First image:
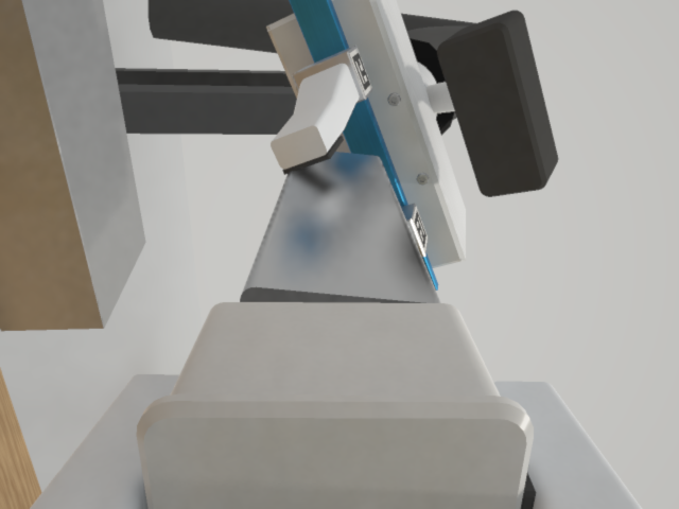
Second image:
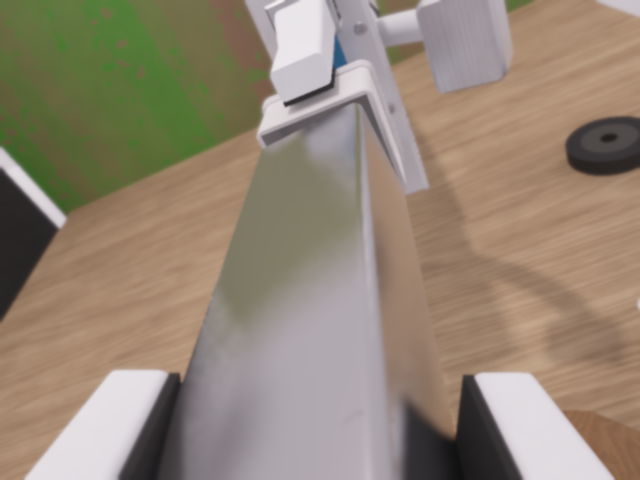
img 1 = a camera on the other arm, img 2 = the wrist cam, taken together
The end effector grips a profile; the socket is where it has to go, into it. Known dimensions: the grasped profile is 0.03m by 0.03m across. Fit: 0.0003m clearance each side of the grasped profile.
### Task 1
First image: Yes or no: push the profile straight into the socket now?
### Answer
No. Turn the profile 5° clockwise, as seen from its tail end. Then guide it straight in.
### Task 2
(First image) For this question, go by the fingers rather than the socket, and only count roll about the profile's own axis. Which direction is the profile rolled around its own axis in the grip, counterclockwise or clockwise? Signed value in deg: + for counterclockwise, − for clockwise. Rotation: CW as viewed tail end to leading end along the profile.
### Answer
29
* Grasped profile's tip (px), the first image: (334, 382)
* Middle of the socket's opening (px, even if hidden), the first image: (334, 406)
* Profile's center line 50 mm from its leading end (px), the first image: (334, 260)
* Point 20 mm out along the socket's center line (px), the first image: (334, 335)
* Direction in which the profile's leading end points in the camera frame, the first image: [0.01, 0.36, -0.93]
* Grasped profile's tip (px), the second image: (333, 173)
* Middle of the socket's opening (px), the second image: (333, 164)
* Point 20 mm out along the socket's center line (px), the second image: (332, 199)
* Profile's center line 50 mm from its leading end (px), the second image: (328, 292)
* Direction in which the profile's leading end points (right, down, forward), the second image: [0.04, -0.56, 0.83]
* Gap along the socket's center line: 5.8 mm
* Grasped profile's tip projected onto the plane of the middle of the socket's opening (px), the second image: (333, 164)
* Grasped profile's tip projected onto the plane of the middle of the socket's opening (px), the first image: (334, 406)
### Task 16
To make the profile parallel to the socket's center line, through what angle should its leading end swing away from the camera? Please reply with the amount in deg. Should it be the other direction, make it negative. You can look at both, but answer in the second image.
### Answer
0
